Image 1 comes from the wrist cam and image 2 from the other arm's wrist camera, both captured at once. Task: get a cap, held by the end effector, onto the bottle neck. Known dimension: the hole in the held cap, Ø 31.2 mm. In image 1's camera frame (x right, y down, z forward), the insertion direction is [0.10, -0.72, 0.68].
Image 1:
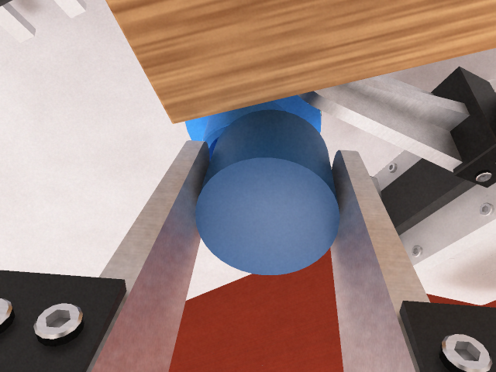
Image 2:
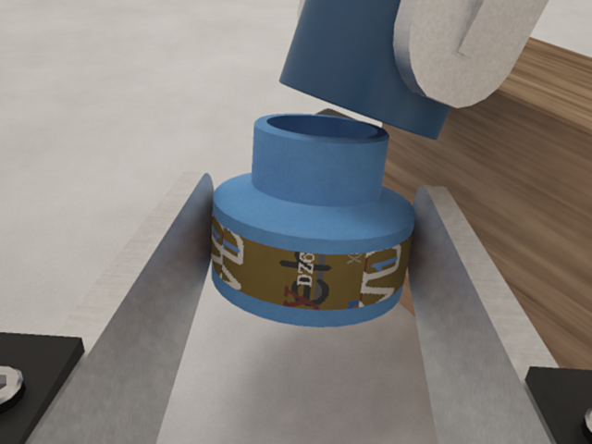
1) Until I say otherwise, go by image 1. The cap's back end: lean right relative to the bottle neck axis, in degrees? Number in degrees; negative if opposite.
0

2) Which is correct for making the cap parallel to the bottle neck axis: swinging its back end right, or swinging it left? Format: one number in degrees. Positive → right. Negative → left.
0

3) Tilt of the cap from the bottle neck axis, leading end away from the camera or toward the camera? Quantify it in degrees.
away, 15°

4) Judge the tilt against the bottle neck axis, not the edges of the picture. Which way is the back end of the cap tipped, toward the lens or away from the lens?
Toward the lens

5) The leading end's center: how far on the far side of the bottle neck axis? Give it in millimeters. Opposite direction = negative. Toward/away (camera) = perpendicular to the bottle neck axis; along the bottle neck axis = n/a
-4.3

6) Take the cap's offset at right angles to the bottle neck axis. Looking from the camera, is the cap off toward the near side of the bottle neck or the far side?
Near side
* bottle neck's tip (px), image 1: (246, 160)
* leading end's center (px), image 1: (270, 164)
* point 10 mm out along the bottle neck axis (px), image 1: (242, 184)
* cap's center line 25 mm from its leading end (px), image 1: (267, 213)
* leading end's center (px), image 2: (357, 110)
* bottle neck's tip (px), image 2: (322, 125)
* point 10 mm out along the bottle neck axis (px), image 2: (326, 77)
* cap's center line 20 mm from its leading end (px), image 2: (394, 10)
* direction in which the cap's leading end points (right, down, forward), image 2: [-0.33, 0.91, 0.26]
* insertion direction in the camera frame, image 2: [-0.09, 0.93, 0.36]
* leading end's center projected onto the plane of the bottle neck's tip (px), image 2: (354, 132)
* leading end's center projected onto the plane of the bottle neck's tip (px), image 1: (271, 153)
